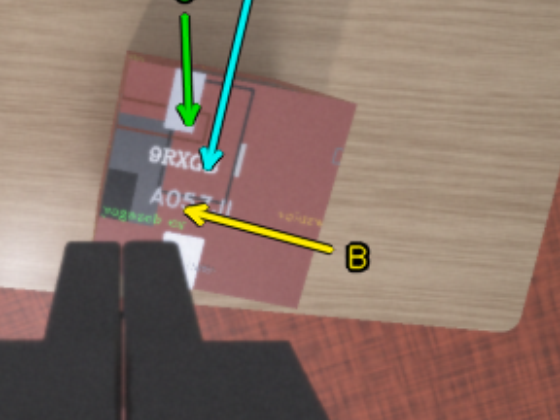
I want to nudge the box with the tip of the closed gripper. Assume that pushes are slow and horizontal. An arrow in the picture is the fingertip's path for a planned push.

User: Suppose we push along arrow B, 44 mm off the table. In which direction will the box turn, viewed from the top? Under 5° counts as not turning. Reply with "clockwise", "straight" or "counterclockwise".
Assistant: clockwise
